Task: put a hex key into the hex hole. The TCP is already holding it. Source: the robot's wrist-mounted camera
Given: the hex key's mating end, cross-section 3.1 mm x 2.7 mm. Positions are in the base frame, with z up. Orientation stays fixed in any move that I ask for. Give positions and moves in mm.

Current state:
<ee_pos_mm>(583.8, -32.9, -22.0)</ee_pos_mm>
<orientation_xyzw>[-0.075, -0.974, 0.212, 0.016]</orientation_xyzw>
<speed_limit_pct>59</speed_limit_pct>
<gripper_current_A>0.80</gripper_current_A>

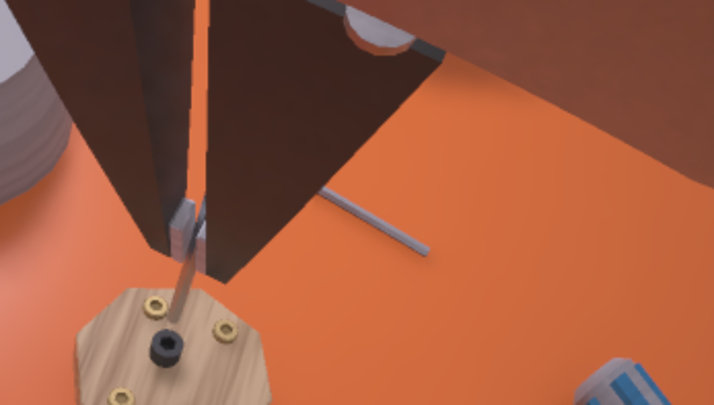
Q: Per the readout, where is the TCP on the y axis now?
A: -32.9
